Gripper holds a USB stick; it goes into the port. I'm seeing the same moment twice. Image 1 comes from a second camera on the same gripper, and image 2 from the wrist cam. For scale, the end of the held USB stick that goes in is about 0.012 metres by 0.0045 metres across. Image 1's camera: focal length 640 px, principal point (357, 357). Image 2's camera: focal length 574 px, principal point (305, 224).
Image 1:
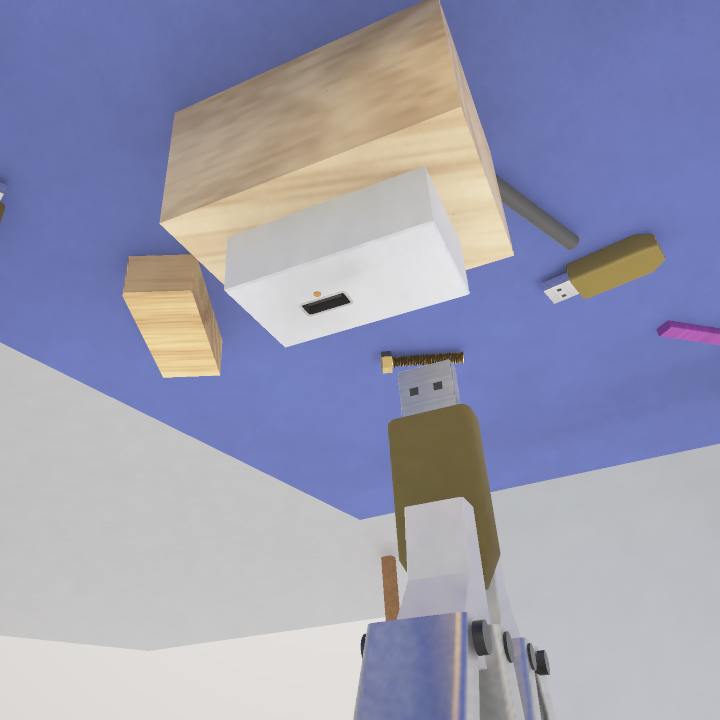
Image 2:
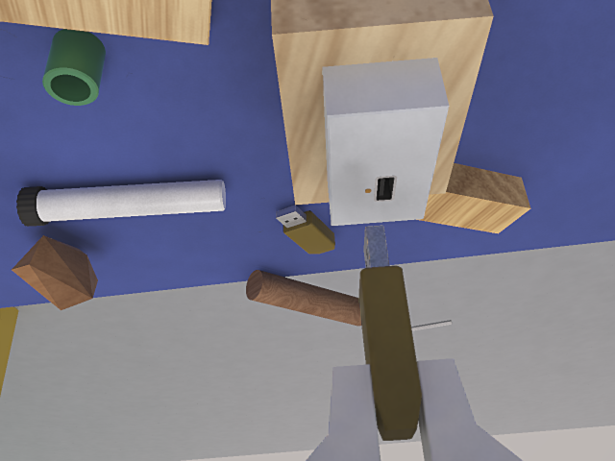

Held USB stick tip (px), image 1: (426, 369)
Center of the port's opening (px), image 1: (326, 304)
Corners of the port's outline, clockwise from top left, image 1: (301, 305), (343, 292), (351, 302), (309, 315)
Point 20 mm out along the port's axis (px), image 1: (328, 368)
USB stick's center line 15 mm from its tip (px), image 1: (434, 432)
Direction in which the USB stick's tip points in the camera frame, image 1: [-0.05, -0.86, 0.51]
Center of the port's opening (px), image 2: (385, 189)
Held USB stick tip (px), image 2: (373, 237)
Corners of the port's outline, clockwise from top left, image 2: (377, 178), (394, 176), (391, 199), (376, 200)
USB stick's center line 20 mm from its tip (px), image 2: (383, 314)
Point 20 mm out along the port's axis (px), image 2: (393, 244)
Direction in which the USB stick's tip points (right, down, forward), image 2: [-0.05, -0.86, 0.51]
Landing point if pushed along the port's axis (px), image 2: (359, 135)
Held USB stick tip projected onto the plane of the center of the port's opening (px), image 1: (411, 254)
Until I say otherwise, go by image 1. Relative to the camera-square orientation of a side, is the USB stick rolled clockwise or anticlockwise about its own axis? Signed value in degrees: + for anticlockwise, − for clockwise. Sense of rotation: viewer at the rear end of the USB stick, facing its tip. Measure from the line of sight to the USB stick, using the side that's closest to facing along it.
15
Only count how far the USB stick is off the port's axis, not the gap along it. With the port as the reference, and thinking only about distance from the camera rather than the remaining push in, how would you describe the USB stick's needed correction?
Further from the camera
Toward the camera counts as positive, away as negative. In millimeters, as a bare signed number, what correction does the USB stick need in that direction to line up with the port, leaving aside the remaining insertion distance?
-18
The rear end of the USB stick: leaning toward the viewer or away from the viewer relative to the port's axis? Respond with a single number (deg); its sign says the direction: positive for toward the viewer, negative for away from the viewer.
0
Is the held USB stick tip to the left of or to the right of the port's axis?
Right
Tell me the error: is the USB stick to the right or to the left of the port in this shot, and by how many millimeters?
To the right, 23 millimeters
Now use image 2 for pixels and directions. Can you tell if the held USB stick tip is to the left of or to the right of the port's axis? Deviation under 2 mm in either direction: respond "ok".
Left
